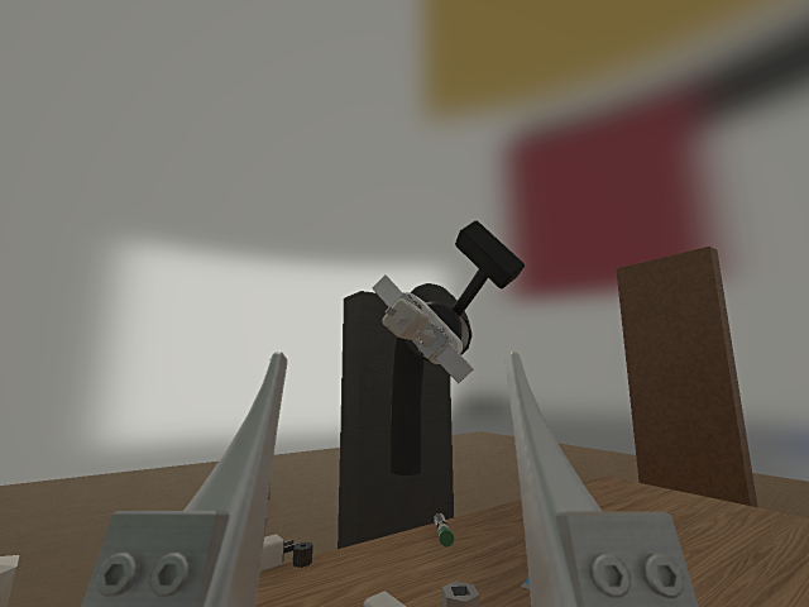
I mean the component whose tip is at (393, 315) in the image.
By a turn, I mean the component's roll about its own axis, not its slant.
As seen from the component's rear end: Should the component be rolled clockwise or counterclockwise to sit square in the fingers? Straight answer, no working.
Counterclockwise

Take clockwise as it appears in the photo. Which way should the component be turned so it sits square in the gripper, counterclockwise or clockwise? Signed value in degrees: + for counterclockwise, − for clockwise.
-7
